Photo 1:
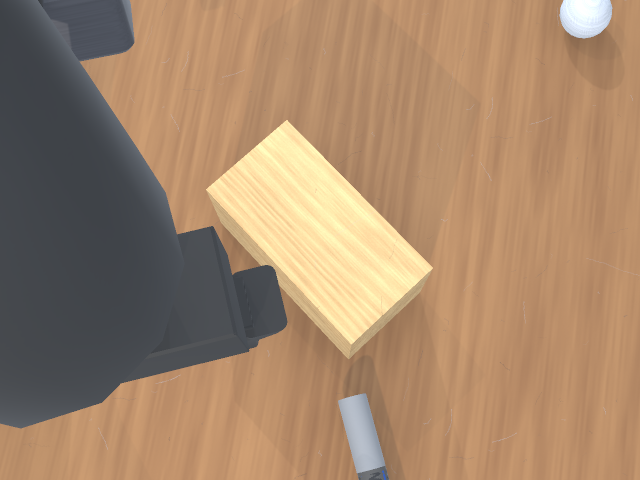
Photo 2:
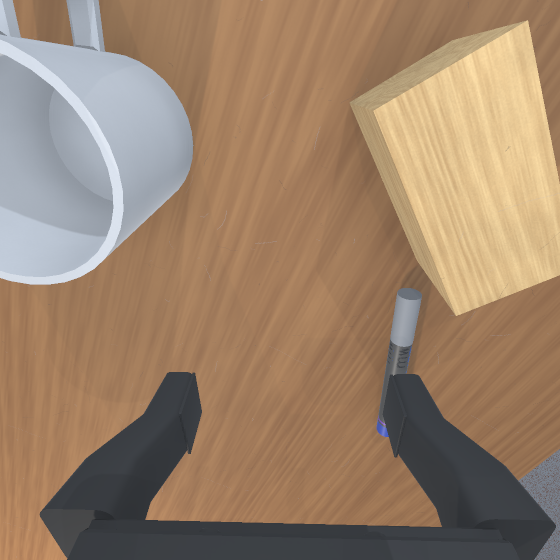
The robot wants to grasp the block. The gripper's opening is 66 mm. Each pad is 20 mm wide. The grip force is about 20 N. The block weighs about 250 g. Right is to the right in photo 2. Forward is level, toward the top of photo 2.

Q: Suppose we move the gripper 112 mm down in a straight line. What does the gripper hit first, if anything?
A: Nothing
